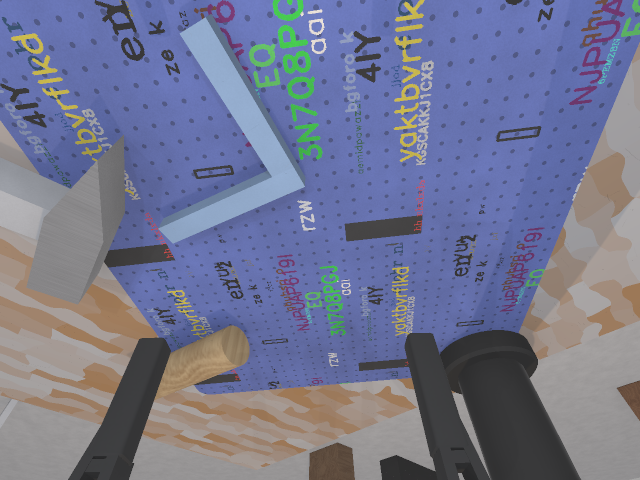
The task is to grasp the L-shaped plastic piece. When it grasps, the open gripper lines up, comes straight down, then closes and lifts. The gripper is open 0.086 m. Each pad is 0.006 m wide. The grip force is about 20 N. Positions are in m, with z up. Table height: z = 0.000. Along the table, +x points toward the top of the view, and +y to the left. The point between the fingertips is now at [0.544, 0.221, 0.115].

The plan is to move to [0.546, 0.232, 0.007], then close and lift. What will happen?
It's held firmly, and lifts cleanly.

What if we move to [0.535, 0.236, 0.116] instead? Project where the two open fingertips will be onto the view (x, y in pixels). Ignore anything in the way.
[135, 360] and [362, 355]

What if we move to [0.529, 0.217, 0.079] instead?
[209, 294] and [392, 291]

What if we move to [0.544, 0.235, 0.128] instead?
[115, 378] and [372, 372]
